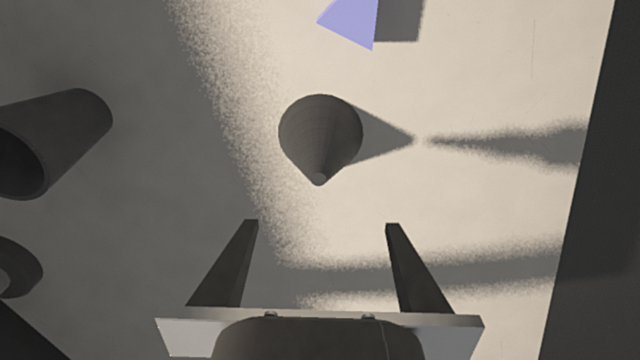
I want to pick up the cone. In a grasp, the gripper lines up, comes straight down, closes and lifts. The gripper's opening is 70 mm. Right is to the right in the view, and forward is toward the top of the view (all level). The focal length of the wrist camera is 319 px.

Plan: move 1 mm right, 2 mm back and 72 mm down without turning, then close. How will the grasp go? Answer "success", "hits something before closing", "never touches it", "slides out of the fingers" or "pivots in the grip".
success
